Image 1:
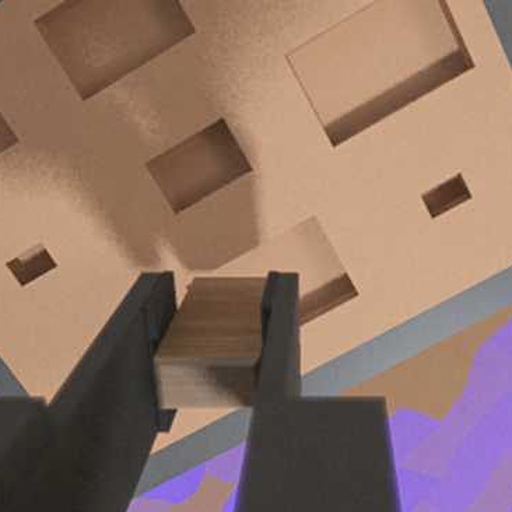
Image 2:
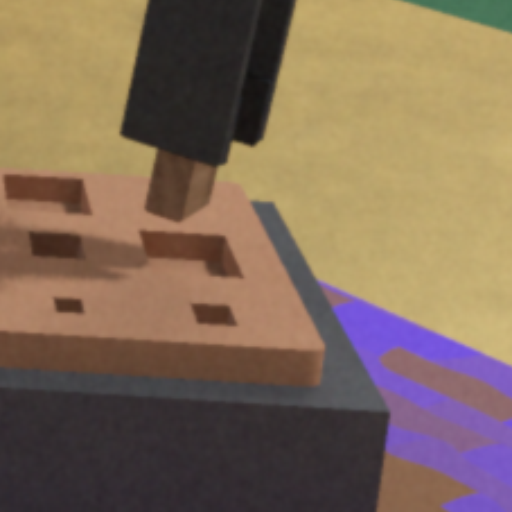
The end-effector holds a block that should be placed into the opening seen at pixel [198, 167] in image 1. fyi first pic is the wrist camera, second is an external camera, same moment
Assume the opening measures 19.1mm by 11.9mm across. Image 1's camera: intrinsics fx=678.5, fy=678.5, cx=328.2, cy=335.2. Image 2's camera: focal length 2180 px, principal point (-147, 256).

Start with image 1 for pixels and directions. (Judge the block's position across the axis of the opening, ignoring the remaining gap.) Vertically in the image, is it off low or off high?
Low

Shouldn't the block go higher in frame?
Yes

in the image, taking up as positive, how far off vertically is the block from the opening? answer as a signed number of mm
-25 mm

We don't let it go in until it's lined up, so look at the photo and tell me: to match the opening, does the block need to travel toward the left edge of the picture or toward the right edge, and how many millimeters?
Toward the left edge, 8 mm

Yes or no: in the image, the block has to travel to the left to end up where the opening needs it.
Yes

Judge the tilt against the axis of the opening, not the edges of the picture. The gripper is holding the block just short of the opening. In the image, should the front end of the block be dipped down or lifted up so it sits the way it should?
down

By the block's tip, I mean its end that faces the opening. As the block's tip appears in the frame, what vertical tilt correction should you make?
Tip tilted down

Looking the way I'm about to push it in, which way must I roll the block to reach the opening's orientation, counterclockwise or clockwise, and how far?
Counterclockwise, 29°.
